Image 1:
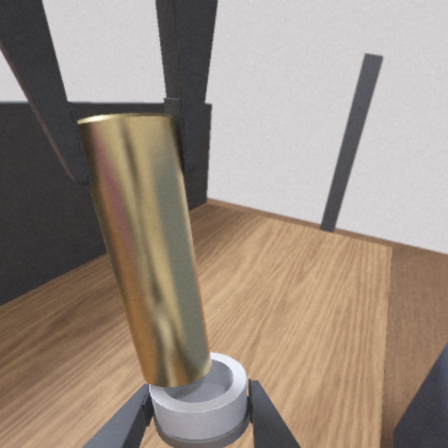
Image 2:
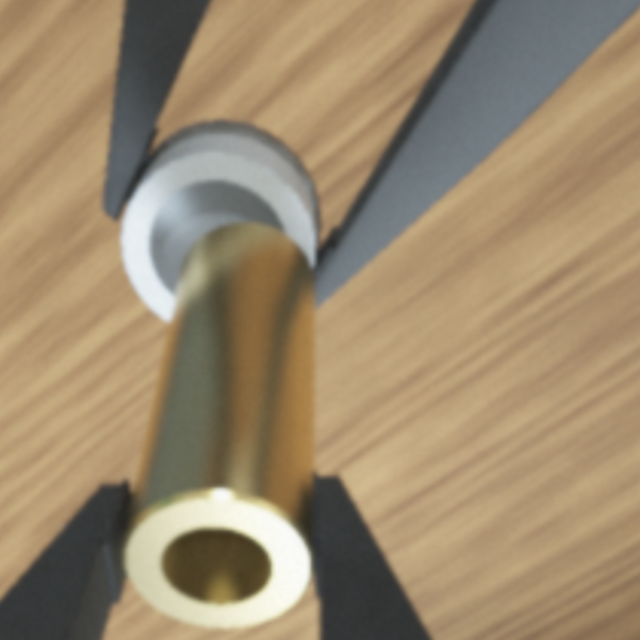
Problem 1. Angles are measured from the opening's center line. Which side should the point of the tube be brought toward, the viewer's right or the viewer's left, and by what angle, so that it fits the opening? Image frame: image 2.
The viewer's right, 2°
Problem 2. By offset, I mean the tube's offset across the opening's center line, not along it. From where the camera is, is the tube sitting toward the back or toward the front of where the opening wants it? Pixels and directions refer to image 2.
back
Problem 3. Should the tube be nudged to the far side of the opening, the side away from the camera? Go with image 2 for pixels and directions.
No
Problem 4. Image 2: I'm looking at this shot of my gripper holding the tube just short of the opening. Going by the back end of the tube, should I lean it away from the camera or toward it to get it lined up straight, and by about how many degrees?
Toward the camera, 7°
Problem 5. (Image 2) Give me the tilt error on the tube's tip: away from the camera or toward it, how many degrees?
Toward the camera, 7°
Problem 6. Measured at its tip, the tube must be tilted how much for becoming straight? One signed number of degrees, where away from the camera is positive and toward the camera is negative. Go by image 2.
+7°
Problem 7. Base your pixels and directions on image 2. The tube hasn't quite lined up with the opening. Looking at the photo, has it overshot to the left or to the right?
It has overshot to the right.
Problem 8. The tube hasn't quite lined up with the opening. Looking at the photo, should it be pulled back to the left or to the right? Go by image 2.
It should be pulled back to the left.
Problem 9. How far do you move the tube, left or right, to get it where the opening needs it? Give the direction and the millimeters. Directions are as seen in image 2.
8.0 mm left
